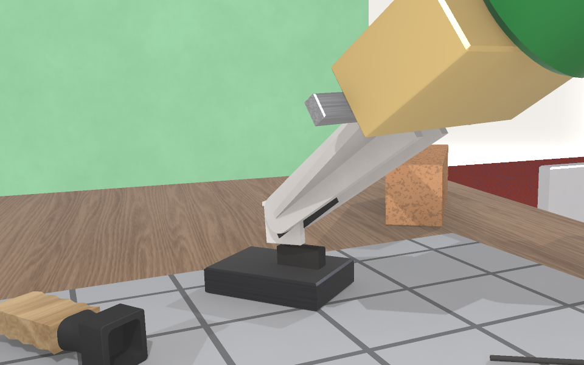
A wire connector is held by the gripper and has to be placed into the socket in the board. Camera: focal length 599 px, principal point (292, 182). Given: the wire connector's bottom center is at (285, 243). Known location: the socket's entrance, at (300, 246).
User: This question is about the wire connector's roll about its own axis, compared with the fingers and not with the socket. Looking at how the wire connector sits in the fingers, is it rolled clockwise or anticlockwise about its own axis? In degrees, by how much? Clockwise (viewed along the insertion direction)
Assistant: 21.9° anticlockwise
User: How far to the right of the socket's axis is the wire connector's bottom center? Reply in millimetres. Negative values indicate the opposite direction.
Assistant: -7
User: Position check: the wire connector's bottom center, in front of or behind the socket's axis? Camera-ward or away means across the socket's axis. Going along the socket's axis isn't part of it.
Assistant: In front
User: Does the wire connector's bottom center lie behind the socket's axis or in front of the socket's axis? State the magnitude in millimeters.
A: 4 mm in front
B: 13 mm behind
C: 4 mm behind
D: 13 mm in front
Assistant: A
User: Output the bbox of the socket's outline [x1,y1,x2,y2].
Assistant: [280, 243, 321, 250]
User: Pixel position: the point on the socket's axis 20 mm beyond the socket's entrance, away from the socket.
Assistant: (299, 207)
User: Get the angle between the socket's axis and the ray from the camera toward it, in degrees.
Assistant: 74.2
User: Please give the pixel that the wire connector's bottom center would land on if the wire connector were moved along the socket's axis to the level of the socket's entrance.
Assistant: (286, 249)
